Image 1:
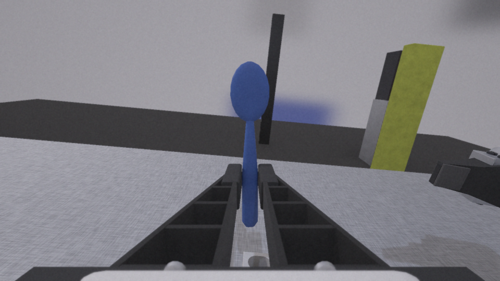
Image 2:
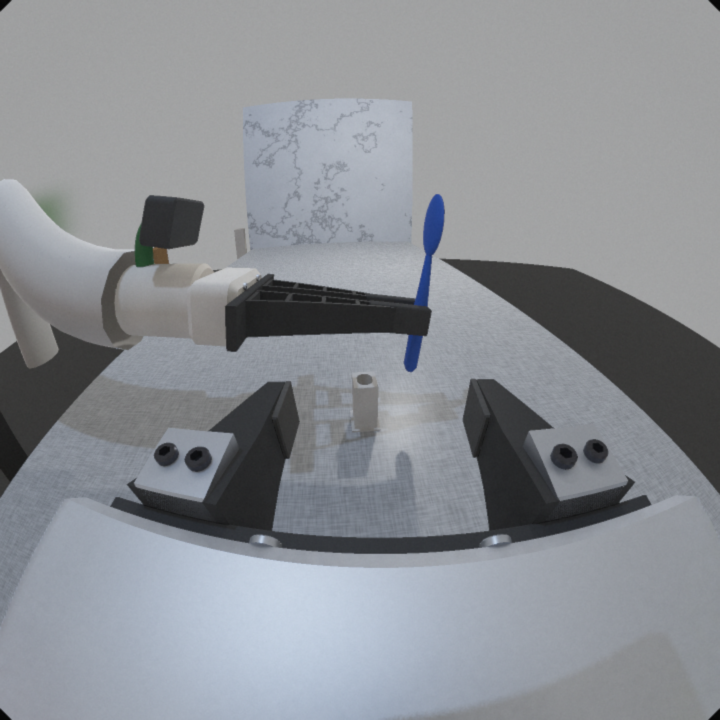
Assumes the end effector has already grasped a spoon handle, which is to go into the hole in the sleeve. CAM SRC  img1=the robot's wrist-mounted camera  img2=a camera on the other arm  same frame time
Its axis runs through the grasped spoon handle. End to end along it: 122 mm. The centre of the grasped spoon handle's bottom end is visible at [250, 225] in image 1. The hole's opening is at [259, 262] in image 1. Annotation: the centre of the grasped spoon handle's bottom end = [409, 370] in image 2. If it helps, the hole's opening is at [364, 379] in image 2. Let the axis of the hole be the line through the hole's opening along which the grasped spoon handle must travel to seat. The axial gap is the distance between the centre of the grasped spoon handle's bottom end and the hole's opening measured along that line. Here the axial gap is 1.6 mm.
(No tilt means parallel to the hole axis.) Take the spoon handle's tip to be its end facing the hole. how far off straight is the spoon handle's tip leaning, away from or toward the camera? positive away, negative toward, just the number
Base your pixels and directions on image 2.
-6.6°

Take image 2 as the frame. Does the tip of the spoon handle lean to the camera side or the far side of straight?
It leans to the camera side, by 6.6°.

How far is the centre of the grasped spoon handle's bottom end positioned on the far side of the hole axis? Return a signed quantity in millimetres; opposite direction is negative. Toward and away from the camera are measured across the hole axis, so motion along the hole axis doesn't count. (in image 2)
12.1

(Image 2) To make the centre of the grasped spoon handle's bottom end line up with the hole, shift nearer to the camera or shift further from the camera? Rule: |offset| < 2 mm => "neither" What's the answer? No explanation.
Nearer

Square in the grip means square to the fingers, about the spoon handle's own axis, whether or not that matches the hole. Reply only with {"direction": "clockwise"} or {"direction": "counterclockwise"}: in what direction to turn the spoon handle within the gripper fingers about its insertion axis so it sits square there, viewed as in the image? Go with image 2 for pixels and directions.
{"direction": "clockwise"}

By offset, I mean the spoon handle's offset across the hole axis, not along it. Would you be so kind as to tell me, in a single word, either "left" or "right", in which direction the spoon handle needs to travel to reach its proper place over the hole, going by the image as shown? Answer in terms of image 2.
left

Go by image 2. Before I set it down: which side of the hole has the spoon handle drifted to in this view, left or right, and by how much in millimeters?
Right, 31.1 millimeters

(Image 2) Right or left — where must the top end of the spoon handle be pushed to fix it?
It must be pushed to the left.

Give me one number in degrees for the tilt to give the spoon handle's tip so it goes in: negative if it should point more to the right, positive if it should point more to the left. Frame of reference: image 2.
-6.5°
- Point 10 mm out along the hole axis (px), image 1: [260, 249]
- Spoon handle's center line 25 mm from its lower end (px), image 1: [250, 195]
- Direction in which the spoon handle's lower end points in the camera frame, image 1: [0.00, 0.99, 0.16]
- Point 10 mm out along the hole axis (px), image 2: [364, 366]
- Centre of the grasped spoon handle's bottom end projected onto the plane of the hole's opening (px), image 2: [409, 371]
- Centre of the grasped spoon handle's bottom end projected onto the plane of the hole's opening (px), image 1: [249, 227]
